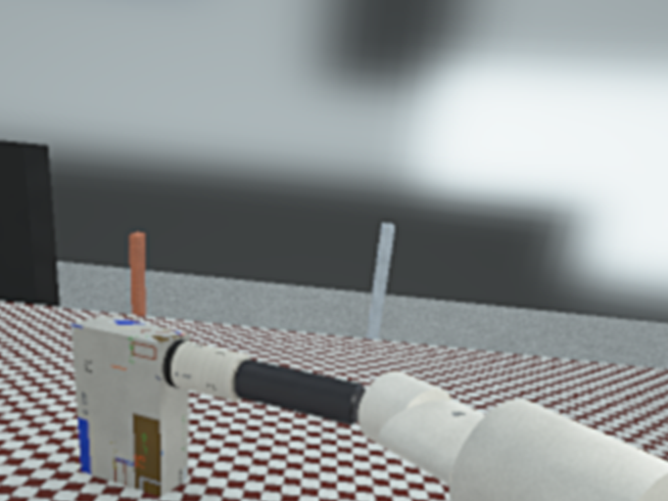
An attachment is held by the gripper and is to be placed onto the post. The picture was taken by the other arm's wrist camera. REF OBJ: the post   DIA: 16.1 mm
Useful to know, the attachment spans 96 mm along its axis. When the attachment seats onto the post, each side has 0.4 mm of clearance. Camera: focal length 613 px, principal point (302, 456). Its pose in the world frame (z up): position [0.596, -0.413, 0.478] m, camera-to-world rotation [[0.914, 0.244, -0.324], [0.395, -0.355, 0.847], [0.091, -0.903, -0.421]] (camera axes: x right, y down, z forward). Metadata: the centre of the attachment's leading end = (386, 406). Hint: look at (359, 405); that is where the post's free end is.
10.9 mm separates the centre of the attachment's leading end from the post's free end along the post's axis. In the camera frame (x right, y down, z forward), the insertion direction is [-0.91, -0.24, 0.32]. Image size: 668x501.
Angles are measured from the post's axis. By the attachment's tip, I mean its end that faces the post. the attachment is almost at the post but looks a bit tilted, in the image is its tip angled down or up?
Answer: its tip is angled up.
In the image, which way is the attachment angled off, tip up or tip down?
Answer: Tip up
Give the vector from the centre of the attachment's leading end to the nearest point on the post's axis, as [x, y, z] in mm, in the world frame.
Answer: [0.0, 3.3, -3.1]
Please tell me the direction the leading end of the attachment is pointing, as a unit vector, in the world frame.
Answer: [-0.84, 0.54, 0.00]
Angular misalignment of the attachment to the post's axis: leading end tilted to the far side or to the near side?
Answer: Far side
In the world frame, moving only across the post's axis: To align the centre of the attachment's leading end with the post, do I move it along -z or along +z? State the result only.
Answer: -z
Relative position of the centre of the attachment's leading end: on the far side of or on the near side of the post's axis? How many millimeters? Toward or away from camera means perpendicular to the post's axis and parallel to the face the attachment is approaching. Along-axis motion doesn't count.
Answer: Hard to tell from this view: somewhere between 7.0 mm to the near side and 6.0 mm to the far side. I'd look again from closer, or from another side.
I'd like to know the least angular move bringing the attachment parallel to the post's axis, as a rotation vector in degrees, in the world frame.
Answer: [0, 0, 33]
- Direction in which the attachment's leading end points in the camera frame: [-0.56, -0.39, 0.73]
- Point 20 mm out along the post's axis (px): (412, 417)
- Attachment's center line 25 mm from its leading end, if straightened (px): (456, 422)
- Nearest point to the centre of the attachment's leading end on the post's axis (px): (387, 411)
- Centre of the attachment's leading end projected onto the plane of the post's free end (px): (357, 399)
